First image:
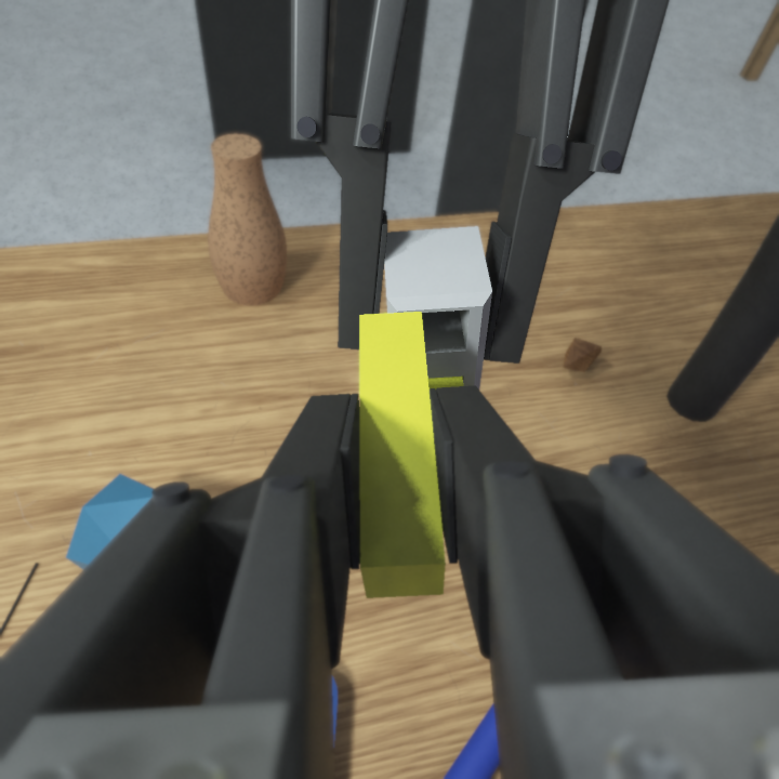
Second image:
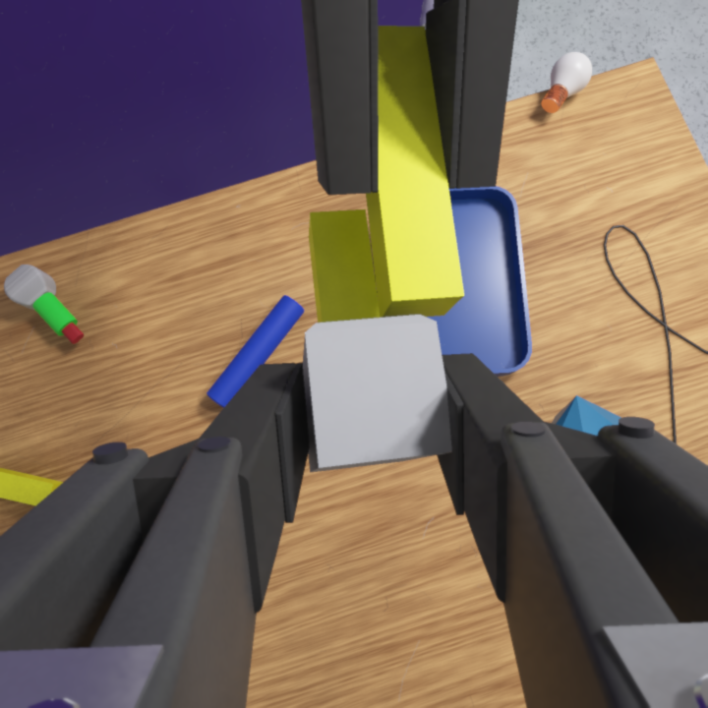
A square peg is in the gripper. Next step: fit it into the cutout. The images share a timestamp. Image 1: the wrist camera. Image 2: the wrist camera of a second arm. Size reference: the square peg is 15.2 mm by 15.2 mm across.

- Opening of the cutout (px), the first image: (437, 333)
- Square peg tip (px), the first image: (391, 334)
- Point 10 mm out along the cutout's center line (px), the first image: (441, 362)
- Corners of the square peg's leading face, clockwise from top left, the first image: (359, 314), (421, 311), (421, 353), (364, 356)
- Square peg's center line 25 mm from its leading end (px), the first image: (395, 412)
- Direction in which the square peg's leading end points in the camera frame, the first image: [-0.03, -0.78, 0.63]
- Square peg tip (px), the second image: (419, 308)
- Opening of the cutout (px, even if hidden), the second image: (364, 330)
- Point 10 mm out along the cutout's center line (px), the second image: (359, 287)
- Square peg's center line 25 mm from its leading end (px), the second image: (406, 203)
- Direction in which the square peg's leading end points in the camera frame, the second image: [0.10, 0.98, -0.19]
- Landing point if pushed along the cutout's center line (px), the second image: (421, 321)
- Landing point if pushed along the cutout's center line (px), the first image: (391, 326)

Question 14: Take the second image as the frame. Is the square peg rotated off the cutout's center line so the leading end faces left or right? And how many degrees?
1 deg left

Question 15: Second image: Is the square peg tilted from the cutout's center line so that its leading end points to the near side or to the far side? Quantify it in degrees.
2 deg to the far side

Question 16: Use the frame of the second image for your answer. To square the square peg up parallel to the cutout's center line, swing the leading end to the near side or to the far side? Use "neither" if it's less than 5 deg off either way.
neither

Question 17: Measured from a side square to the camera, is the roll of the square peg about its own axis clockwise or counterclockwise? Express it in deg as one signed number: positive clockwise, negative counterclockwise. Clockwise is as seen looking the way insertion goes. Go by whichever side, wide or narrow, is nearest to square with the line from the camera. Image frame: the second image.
-15

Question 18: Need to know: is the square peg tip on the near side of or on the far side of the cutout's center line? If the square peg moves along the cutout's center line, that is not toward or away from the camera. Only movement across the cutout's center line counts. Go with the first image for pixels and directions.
Near side

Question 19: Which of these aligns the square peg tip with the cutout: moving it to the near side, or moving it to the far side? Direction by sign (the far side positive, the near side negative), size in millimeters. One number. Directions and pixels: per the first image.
4.3

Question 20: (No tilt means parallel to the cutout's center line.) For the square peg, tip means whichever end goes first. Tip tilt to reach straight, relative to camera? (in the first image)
2° toward the camera.

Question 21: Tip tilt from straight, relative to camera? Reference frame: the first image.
2° away from the camera.
